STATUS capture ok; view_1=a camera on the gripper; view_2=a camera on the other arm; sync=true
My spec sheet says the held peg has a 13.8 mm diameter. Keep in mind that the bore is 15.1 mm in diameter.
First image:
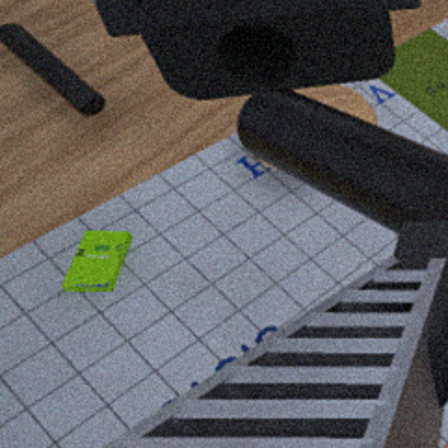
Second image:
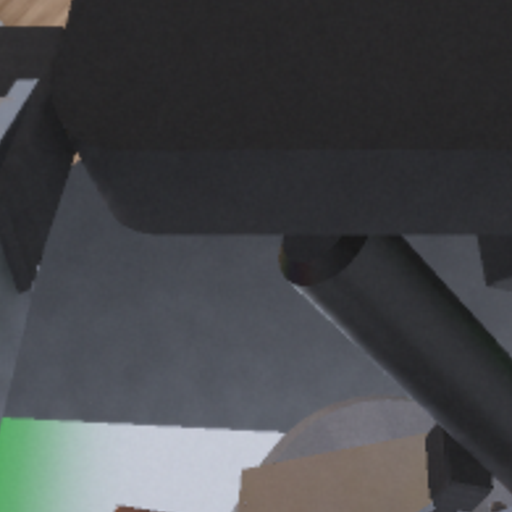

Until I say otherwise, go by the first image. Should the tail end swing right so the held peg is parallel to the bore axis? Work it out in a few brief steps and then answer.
Tip at (269, 121)
30 mm back along its center line: (373, 171)
If it were straight, that would be at (279, 254)
The difference has a component of 97.1 px right
At about 6.76 px/mm, that's 97.1 / 6.76 = 14.4 mm
Its tail end leans asin(14.4 / 30) = 29° that way, so its tip points left
Answer: No

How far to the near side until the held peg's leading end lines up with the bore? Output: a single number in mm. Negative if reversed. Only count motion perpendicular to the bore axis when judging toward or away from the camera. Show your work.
The first image: tip at (269, 121), bore at (259, 56)
The second image: tip at (316, 225), bore at (300, 135)
Let g be the gap along the axis, d the offset away from the first image's camera, and s the offset to the right in the first image
s ≈ 0.9 mm
In the first image it looks 11.5 mm out along the axis: 0.62 g + 0.79 d = 11.5
In the second image it looks 10.9 mm out along the axis: 0.46 g - 0.88 d - 0.1 s = 10.9
Solving: g = 20.7 mm, d = -1.7 mm
Answer: -1.7

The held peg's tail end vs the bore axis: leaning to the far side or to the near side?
Near side

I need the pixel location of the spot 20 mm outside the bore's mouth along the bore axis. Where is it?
(264, 125)

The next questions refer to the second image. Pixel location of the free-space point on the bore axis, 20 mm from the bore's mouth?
(306, 211)

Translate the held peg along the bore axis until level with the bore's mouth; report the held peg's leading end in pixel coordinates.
(311, 149)

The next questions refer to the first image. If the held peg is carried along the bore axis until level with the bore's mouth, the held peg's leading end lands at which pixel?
(263, 49)

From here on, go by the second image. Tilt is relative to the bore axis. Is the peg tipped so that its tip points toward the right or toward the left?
Its tip points toward the left.

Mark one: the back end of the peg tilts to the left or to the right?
right
